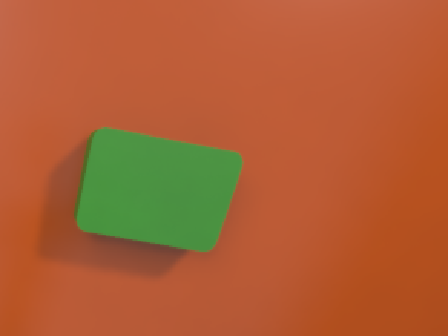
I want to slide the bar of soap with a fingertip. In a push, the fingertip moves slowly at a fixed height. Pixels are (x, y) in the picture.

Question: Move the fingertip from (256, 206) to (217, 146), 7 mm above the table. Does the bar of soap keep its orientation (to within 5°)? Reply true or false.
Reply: false
